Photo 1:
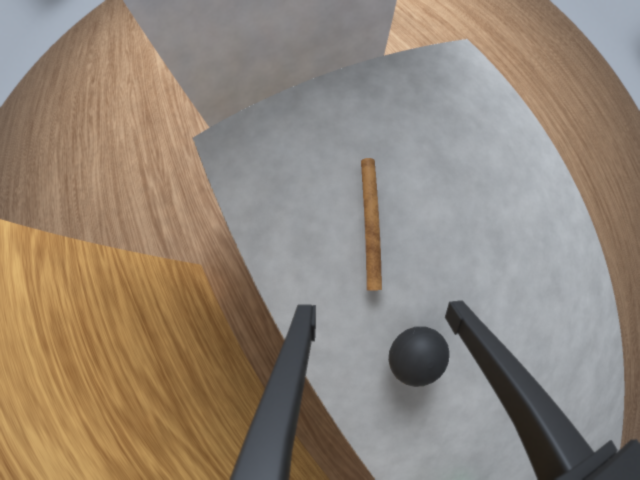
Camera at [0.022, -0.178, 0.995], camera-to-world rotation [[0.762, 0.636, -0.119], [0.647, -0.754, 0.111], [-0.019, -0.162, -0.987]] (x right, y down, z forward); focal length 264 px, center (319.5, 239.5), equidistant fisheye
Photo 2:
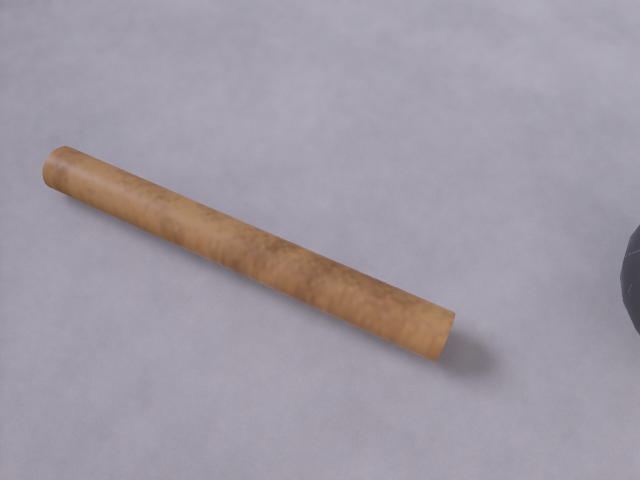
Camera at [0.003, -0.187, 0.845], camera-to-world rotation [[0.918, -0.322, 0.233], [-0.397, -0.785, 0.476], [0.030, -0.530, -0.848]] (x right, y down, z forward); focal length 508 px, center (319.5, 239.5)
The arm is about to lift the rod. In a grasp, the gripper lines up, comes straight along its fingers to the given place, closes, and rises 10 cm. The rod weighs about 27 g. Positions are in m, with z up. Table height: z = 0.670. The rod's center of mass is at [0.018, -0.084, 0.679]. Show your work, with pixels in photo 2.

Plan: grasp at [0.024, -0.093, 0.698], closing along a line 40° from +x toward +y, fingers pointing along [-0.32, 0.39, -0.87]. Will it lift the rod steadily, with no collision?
Open fingertips: [196, 316] and [301, 164]
Their height above the table: 0.028 m
Way in: clear.
Between the pads: nothing. They close 0.007 m short of it.
Answer: No.
